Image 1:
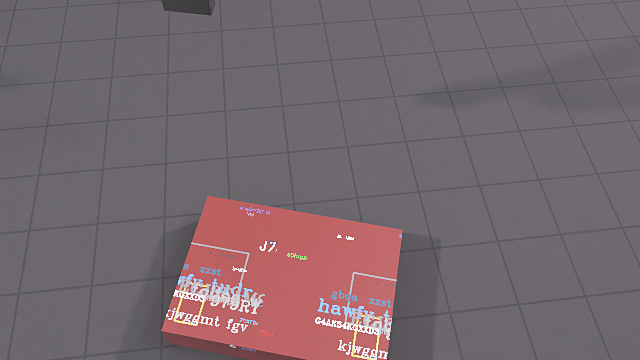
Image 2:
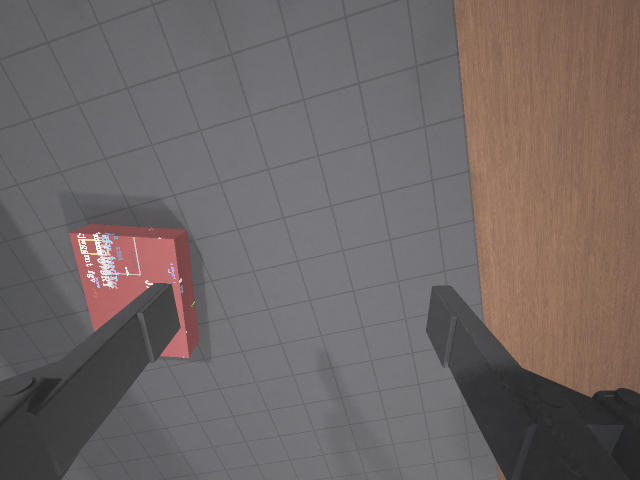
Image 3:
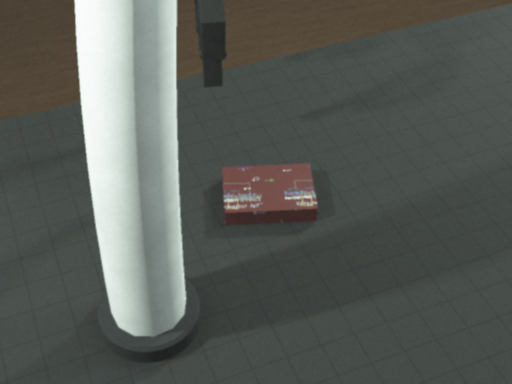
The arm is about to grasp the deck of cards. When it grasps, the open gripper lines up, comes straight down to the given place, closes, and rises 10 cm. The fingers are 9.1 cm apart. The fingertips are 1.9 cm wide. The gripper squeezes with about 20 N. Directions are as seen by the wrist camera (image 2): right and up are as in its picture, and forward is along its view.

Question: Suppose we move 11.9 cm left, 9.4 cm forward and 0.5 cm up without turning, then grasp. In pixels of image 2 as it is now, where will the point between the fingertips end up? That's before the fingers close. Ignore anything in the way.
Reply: (132, 268)

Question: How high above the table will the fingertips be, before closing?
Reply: 1.2 cm

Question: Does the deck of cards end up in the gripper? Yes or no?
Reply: Yes

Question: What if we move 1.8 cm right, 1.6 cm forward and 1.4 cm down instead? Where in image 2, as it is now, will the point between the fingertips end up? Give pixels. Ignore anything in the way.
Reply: (346, 333)

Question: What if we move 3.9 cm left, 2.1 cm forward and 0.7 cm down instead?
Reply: (214, 312)
